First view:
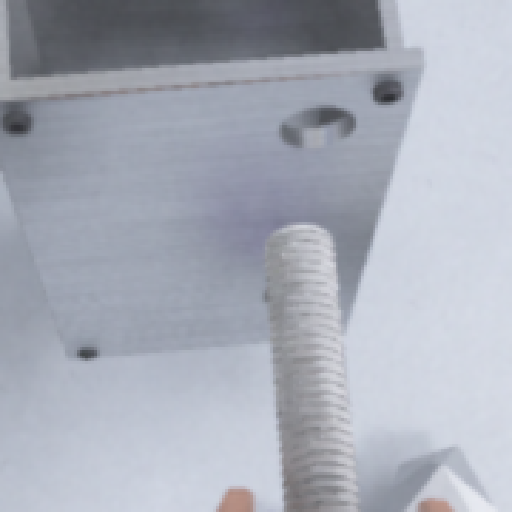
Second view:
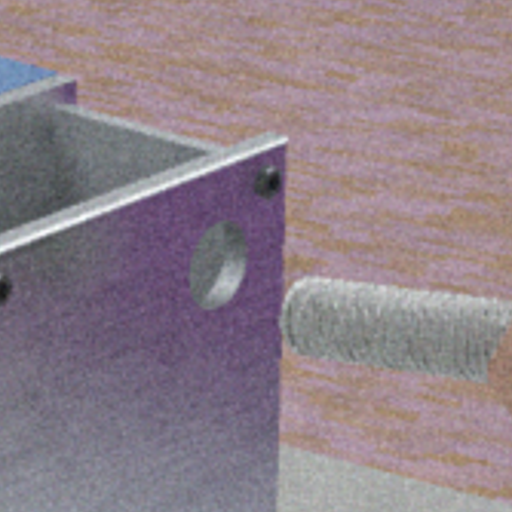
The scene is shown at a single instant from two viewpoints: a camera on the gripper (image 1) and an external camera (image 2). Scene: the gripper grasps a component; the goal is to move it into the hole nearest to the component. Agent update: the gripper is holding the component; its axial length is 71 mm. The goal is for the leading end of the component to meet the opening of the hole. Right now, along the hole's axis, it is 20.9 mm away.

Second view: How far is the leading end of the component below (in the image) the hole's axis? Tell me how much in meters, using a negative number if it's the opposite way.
0.0034

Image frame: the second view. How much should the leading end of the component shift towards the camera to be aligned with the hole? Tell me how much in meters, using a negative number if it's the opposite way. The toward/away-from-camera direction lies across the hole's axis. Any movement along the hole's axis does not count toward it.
-0.0046

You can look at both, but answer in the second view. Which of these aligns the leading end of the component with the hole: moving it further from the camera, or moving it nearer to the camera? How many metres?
further, 0.0046 m

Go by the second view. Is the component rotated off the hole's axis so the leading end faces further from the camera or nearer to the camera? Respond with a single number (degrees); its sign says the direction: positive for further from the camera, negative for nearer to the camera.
7

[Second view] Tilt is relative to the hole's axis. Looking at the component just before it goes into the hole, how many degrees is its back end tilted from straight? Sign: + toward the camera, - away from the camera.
+7°
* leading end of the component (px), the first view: (298, 243)
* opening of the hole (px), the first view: (317, 128)
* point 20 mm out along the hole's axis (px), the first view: (331, 233)
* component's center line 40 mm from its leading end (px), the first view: (317, 459)
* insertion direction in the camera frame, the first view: [-0.10, -0.96, 0.28]
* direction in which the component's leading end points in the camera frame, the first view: [-0.05, -0.90, 0.43]
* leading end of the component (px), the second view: (305, 316)
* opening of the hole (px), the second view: (218, 265)
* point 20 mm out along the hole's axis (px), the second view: (325, 297)
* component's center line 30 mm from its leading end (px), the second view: (467, 338)
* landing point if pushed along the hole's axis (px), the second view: (194, 282)
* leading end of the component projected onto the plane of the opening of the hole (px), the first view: (284, 134)

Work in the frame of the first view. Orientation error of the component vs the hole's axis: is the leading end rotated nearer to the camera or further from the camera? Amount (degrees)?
further, 9°
